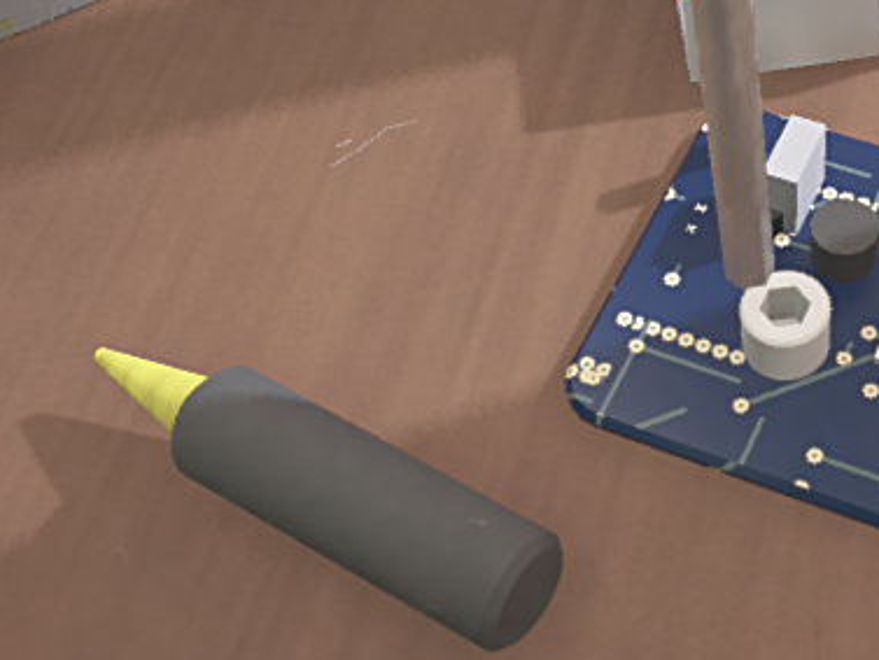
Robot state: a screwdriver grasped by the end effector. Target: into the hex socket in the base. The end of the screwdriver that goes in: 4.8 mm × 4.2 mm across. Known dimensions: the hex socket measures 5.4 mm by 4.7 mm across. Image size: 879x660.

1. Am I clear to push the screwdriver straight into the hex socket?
No. Swing the screwdriver's upper end 2.5° right and 11.7° towards the camera, pivoting on its tip. Twist it 4.0° clockwise, as seen from its upper end. Move the screwdriver 3 mm right. Then slide it straight in.
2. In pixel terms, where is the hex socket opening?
x=785, y=306
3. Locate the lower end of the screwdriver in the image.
x=750, y=275
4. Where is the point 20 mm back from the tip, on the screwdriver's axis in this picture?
x=731, y=95
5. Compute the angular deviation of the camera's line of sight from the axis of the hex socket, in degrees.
34.5°
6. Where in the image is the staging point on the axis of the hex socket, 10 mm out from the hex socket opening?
x=784, y=244
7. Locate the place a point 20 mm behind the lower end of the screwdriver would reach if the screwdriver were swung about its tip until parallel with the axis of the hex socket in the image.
x=742, y=128
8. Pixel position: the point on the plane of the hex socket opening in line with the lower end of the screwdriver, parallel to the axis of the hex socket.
x=752, y=310
